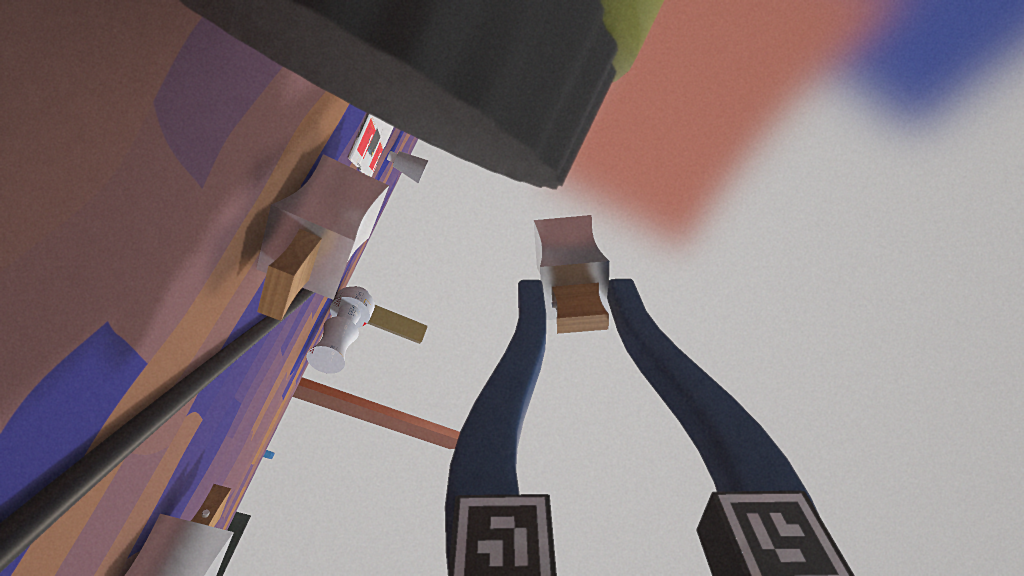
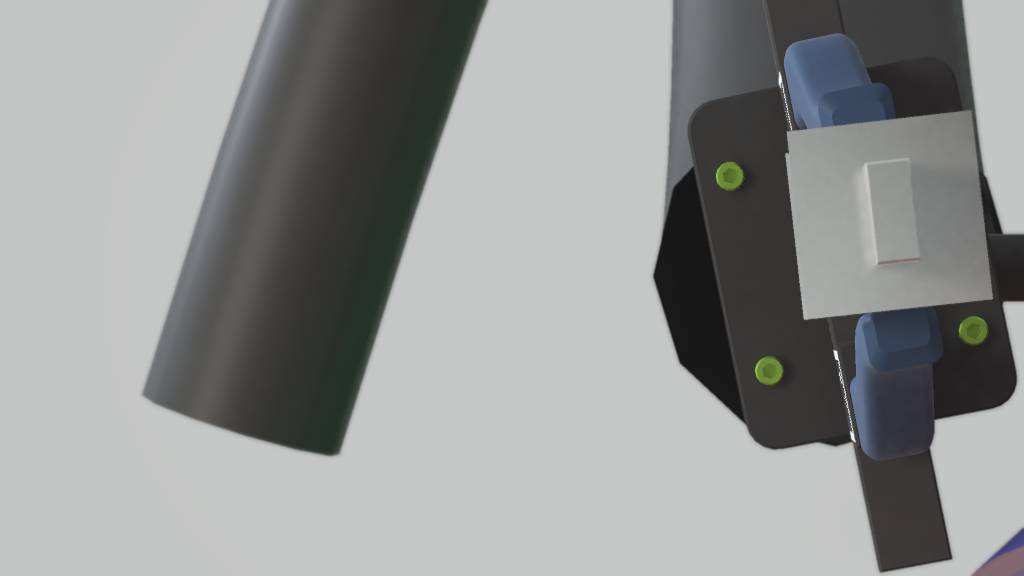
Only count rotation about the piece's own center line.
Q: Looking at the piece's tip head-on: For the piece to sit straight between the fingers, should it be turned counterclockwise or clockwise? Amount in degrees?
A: counterclockwise, 5.0°
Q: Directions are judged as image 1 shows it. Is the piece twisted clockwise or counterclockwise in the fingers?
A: counterclockwise
